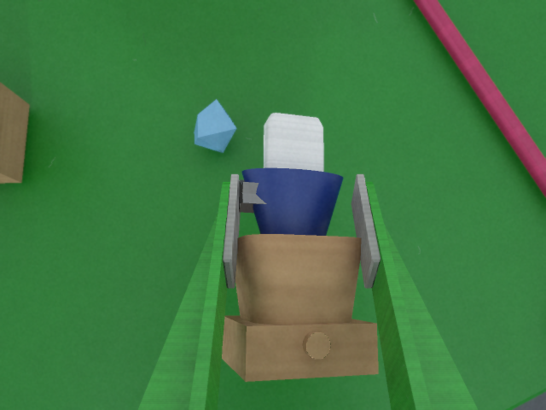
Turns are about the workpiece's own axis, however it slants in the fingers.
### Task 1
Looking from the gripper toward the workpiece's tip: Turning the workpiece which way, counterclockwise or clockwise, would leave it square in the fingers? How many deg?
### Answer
counterclockwise, 17°

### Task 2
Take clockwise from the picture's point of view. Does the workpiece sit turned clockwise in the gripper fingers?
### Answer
yes
